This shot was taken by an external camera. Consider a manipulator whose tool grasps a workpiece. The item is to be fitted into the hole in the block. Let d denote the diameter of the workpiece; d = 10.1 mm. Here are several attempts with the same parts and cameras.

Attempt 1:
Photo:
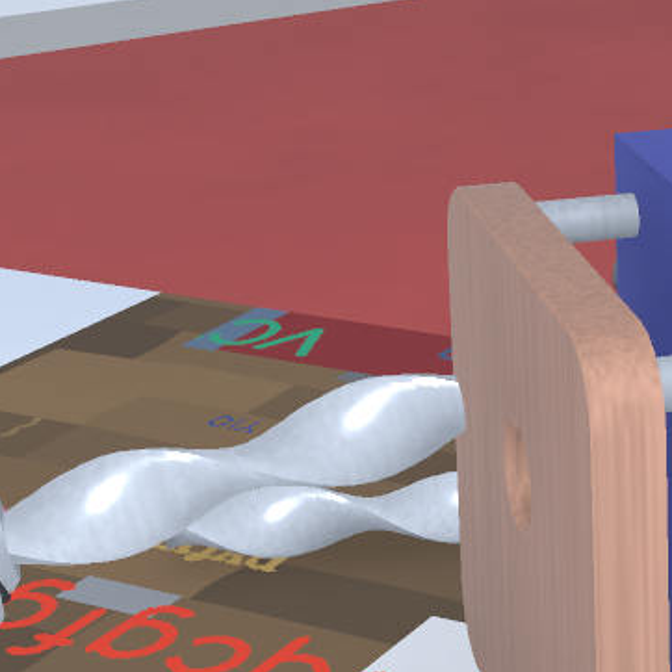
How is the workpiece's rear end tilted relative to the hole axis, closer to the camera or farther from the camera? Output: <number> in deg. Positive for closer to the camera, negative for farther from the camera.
-4
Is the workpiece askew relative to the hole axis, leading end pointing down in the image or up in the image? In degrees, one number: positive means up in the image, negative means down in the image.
+10
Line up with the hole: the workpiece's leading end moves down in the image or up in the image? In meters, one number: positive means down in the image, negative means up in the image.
+0.0079
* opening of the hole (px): (517, 476)
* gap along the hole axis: 0.0056 m

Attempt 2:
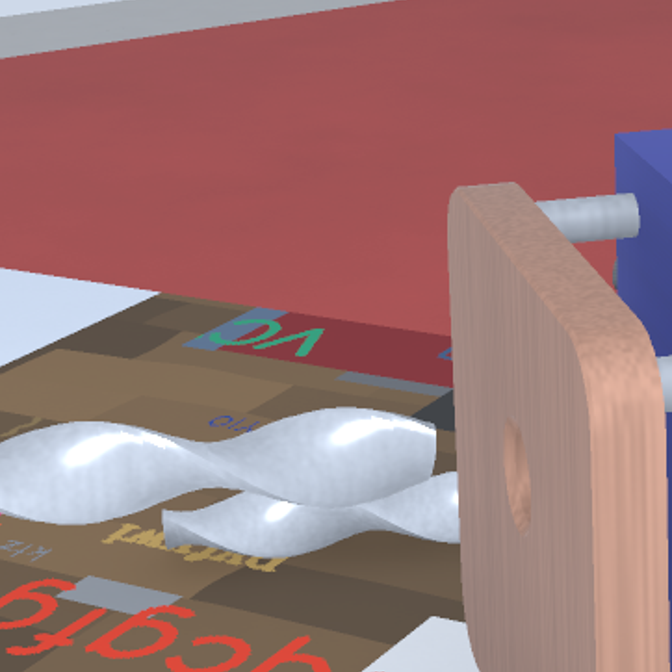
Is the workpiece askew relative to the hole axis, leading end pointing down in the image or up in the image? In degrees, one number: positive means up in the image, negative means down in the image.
-3
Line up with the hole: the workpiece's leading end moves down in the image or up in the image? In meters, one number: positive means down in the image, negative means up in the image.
+0.0035
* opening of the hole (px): (517, 476)
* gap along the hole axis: 0.0082 m

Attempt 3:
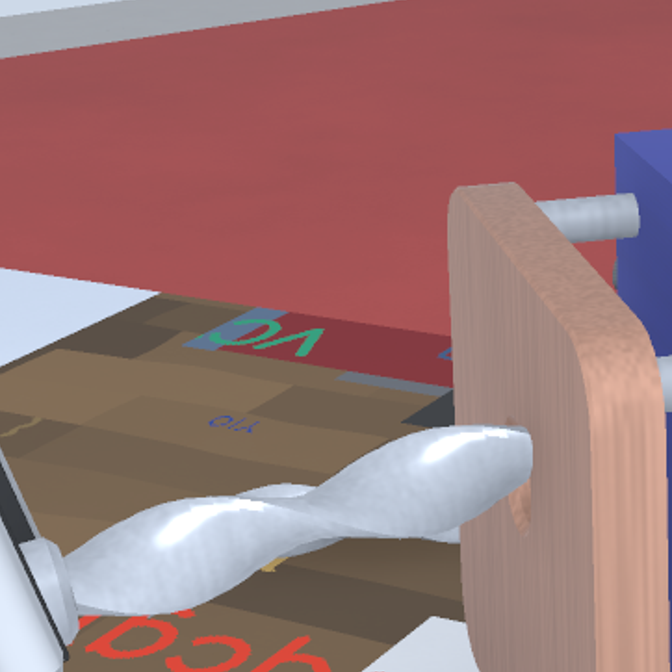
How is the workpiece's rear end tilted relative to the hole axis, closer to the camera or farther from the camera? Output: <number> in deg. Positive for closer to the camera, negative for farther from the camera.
+4
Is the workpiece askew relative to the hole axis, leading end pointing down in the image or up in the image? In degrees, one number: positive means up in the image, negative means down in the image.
+9
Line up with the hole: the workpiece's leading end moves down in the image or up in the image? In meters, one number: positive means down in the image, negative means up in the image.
+0.0020
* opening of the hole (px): (517, 476)
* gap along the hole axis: 0.0005 m

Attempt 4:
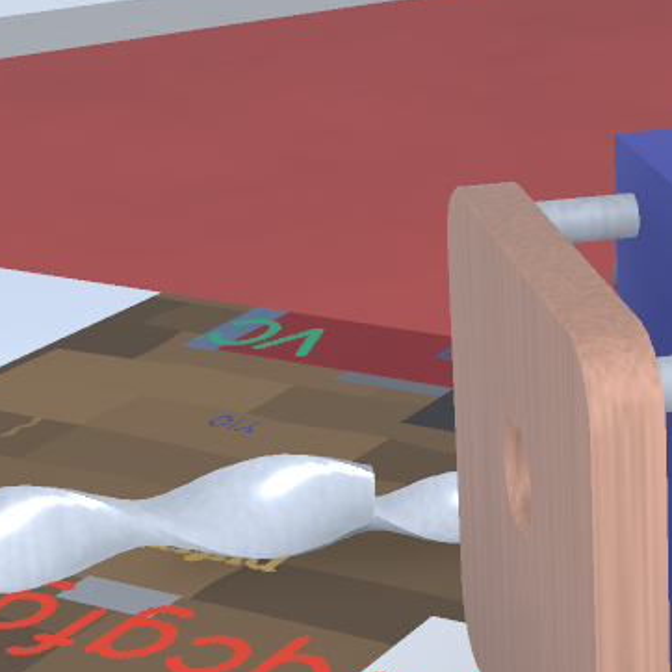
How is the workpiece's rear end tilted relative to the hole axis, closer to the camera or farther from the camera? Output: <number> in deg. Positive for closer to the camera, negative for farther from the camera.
0
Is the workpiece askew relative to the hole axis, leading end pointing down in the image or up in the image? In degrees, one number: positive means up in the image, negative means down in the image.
0
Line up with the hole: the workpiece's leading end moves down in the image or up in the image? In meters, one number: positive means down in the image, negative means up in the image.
0.0000
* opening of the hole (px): (517, 476)
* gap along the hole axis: 0.0151 m

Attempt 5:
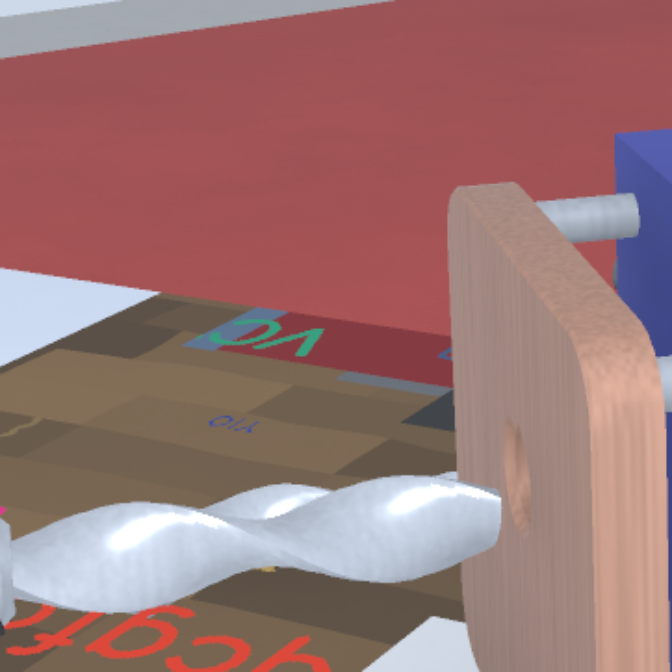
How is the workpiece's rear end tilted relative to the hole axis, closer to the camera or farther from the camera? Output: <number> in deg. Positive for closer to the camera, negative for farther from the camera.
0
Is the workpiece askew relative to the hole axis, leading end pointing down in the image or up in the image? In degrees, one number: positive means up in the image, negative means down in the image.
-1
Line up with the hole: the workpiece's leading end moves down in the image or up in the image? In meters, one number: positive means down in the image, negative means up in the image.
-0.0039
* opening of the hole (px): (517, 476)
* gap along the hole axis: 0.0046 m

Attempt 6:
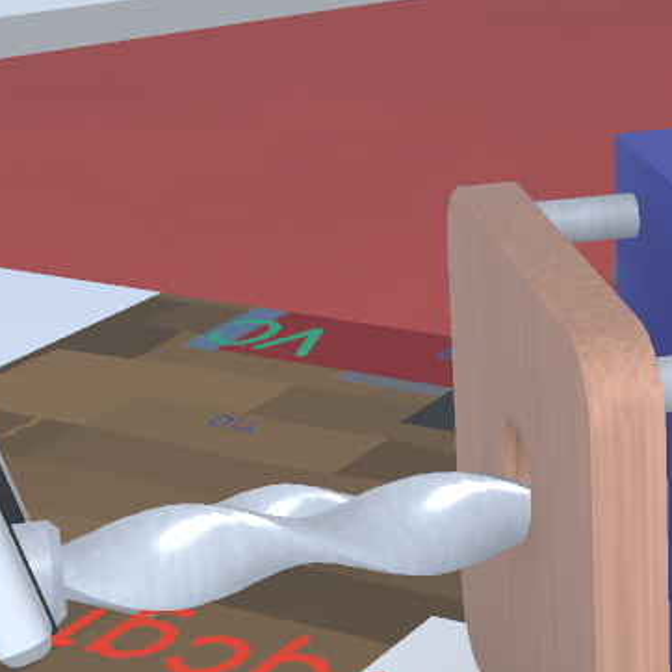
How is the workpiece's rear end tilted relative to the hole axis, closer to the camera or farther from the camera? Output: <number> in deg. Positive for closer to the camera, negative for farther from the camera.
0
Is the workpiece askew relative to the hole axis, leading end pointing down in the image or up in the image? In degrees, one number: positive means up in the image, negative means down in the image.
0
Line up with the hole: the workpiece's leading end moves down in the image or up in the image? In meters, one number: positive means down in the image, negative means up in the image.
-0.0037
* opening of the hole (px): (517, 476)
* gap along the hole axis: 0.0002 m

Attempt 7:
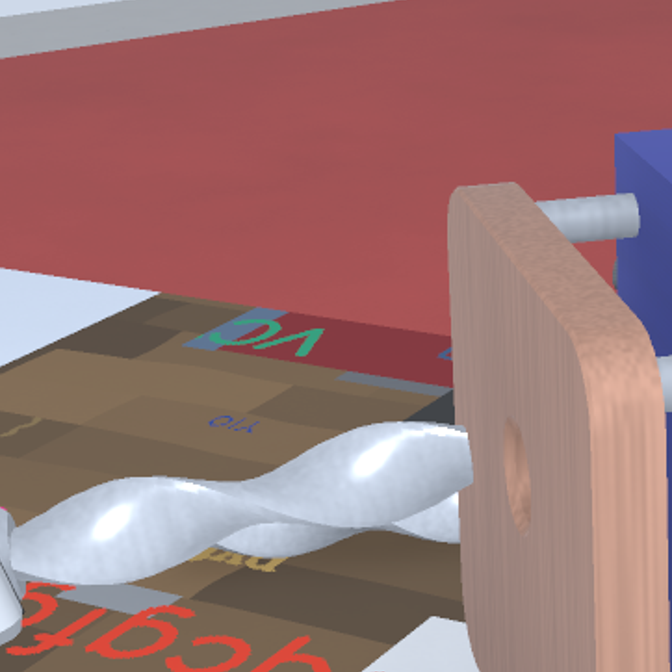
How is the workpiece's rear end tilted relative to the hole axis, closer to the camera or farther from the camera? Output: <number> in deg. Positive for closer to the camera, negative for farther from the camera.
-7
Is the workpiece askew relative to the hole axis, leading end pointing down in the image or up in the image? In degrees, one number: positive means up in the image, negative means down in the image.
+5
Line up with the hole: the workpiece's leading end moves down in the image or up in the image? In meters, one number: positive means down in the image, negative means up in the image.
+0.0027
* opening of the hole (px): (517, 476)
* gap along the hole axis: 0.0049 m

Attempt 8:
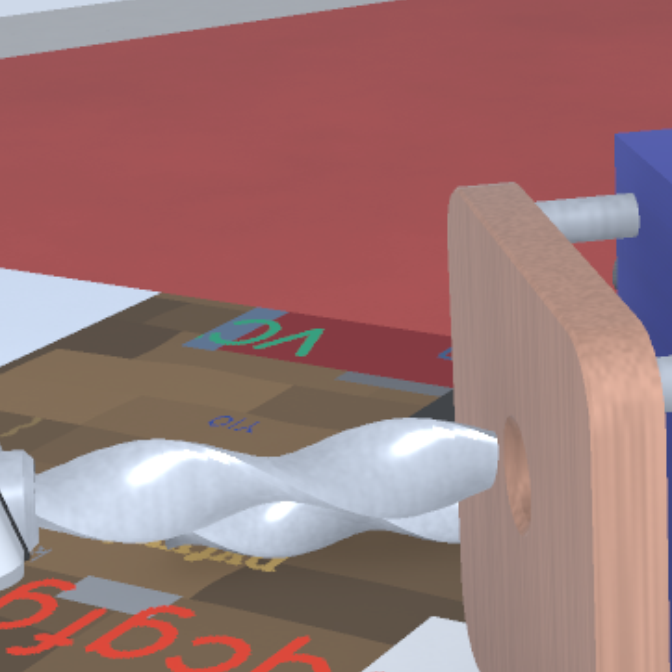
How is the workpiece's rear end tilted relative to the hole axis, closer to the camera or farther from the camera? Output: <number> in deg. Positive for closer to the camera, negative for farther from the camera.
-1
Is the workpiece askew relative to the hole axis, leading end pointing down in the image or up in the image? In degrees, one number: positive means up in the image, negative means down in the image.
-2
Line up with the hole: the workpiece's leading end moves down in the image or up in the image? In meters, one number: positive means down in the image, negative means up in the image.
+0.0019
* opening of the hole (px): (517, 476)
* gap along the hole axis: 0.0021 m
